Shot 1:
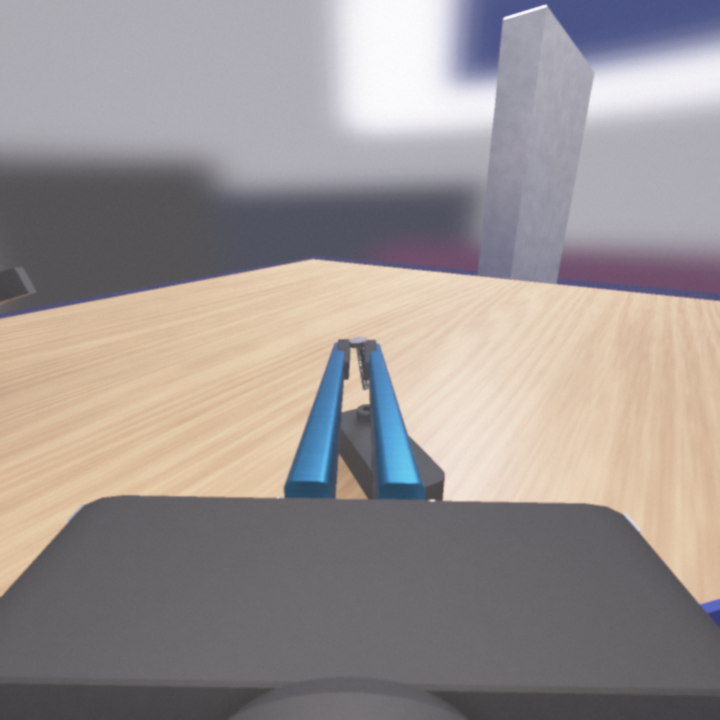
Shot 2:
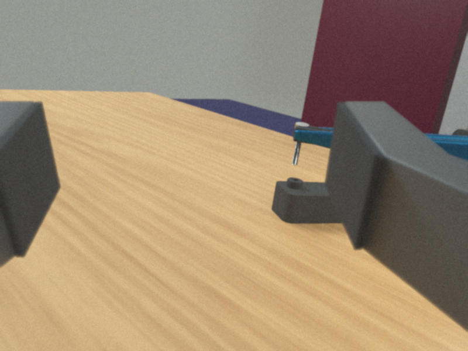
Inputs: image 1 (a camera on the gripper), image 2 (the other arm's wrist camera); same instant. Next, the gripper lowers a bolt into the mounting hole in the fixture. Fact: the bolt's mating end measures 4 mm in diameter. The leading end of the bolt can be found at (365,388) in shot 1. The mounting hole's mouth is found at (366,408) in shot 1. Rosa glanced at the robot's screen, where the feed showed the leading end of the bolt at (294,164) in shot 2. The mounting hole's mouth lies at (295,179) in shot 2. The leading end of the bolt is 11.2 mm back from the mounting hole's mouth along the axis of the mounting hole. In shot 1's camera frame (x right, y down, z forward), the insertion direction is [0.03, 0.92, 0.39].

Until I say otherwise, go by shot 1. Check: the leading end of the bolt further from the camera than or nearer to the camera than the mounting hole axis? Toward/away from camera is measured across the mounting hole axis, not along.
Further
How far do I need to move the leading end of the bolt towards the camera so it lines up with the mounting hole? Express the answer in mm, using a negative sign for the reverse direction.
2.5
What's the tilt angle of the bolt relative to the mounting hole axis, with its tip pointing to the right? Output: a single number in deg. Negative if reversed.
7
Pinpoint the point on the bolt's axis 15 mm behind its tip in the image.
(361,364)
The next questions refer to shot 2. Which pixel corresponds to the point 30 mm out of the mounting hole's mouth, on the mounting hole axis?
(303,139)
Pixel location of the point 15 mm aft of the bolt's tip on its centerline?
(298,144)
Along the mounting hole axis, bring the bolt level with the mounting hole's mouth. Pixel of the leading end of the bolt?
(291,179)
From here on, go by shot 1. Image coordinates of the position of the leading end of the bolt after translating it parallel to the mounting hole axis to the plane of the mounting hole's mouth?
(366,406)
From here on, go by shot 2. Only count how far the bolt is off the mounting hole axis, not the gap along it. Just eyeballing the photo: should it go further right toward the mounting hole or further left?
It should go further right.
